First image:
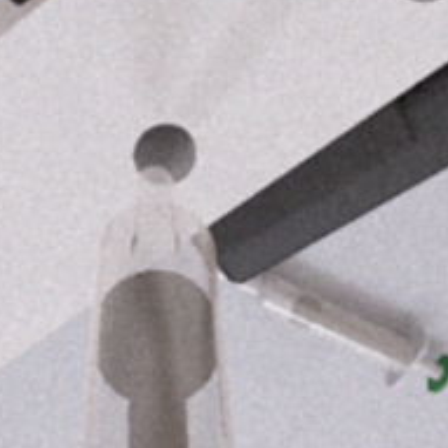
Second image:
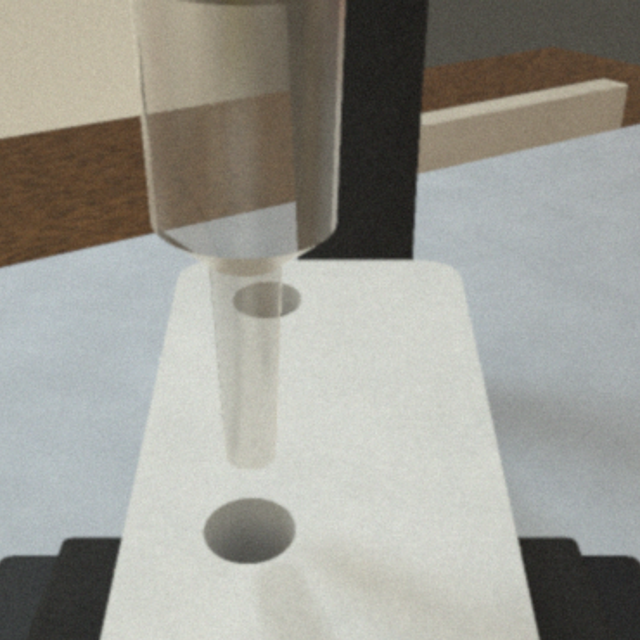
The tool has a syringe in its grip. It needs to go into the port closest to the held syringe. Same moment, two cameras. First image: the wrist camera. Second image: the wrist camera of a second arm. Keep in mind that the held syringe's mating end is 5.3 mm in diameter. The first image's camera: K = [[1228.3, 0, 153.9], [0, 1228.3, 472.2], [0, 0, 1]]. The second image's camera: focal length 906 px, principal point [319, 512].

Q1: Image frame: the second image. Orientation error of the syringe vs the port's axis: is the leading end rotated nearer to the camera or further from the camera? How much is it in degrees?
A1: 5 deg nearer
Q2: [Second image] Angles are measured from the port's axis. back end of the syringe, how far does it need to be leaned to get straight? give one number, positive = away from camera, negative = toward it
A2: -5°
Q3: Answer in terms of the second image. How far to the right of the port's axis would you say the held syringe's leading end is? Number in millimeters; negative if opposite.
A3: 0.5
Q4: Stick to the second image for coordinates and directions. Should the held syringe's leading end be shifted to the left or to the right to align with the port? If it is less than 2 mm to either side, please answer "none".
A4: none
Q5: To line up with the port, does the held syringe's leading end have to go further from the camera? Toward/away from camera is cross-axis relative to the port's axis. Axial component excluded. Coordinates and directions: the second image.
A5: no
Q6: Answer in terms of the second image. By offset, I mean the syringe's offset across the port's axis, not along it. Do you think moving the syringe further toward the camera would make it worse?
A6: No
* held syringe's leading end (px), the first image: [154, 183]
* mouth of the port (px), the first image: [165, 154]
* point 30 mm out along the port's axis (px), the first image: [192, 255]
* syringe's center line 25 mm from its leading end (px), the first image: [155, 278]
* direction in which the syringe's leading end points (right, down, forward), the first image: [0.00, -0.59, 0.81]
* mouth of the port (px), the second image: [249, 529]
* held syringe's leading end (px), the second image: [250, 454]
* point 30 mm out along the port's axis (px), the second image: [224, 204]
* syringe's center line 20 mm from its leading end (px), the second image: [244, 222]
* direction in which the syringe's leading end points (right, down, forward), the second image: [-0.03, 0.77, 0.64]
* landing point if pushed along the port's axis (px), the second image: [254, 512]
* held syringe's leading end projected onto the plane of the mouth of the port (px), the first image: [149, 162]
